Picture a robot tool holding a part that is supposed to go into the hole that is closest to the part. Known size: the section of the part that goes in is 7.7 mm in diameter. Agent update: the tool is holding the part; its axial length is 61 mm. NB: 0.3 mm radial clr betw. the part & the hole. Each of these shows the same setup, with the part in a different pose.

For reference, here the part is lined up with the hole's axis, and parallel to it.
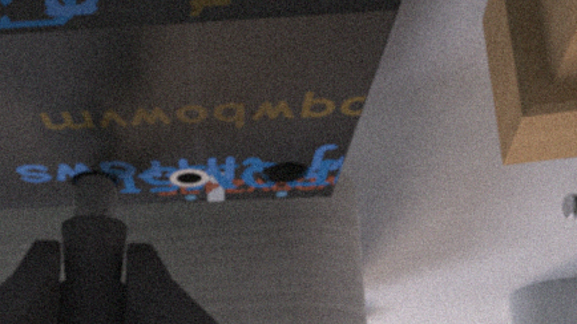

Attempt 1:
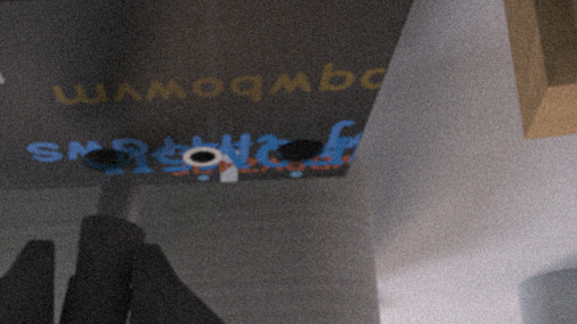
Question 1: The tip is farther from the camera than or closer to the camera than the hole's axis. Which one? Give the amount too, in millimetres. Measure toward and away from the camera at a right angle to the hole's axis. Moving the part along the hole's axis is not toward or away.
Farther, 3.2 mm

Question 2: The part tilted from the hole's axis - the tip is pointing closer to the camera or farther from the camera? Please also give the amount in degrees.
Farther, 1 degree

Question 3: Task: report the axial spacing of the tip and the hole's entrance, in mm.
3.1 mm
